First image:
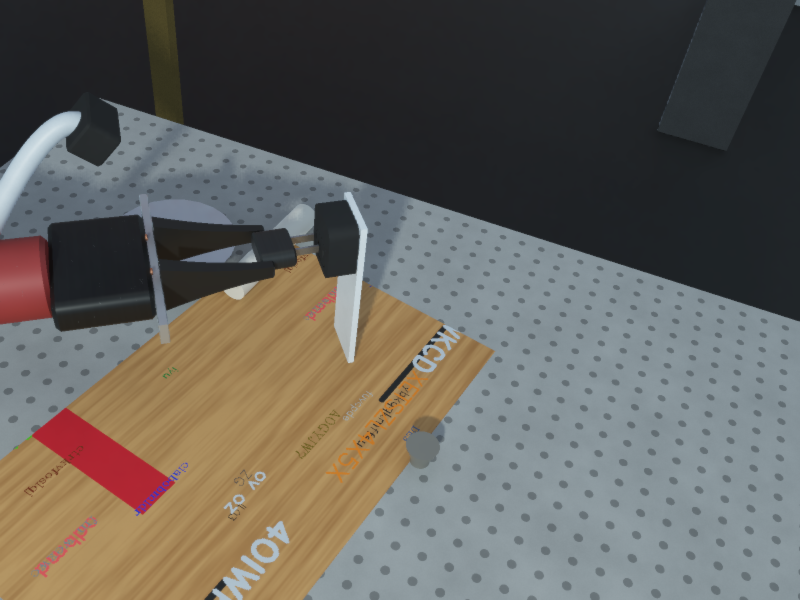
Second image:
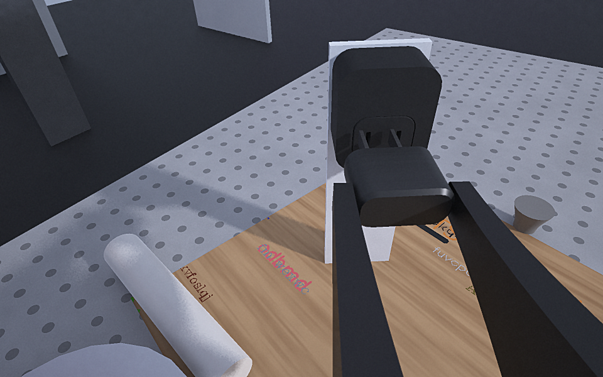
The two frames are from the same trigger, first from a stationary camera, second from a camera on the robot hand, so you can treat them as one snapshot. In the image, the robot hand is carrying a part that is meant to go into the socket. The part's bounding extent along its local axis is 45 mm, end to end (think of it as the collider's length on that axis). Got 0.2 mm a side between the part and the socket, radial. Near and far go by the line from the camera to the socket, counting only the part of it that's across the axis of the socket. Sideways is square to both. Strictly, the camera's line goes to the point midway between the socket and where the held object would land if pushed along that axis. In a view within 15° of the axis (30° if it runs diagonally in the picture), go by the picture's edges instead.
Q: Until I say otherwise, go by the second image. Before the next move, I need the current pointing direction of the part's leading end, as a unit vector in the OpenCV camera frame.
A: [-0.06, -0.65, 0.76]
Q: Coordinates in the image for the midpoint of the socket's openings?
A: (383, 138)
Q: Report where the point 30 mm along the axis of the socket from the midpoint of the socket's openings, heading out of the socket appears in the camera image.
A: (400, 183)
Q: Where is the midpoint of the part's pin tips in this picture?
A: (375, 135)
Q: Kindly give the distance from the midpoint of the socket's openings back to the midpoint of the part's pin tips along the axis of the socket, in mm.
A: 2.1
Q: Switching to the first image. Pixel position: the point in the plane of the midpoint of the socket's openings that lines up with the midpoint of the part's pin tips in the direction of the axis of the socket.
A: (319, 242)
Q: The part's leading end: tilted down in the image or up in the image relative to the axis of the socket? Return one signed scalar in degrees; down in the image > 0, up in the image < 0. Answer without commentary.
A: -1
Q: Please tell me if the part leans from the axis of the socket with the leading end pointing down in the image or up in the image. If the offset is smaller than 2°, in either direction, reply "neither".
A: neither
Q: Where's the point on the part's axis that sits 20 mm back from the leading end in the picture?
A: (289, 246)
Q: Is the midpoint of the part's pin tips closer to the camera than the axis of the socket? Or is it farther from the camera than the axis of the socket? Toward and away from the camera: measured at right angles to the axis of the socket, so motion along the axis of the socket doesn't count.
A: farther
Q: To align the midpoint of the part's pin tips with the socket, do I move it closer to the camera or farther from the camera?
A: closer
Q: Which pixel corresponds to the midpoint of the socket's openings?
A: (320, 248)
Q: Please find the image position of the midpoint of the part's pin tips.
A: (316, 242)
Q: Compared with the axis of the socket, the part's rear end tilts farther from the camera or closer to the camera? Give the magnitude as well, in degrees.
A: 1° closer
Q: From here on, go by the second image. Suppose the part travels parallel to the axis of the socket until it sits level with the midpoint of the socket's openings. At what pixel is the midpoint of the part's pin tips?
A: (374, 133)
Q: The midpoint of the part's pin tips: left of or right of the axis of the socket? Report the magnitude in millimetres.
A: 2.6 mm left
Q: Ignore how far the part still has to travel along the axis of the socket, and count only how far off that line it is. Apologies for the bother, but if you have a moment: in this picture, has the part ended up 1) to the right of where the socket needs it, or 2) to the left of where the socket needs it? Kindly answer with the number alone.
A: 2
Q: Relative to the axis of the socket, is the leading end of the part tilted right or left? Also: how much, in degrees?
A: 1° left
